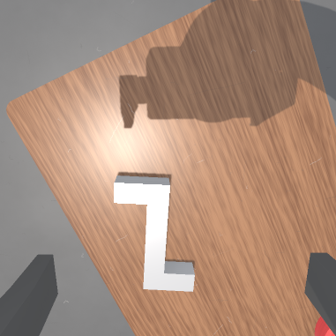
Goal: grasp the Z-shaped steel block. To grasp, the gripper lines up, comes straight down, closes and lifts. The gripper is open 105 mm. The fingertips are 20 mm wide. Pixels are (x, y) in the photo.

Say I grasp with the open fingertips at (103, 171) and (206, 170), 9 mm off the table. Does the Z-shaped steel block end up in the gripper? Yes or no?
No
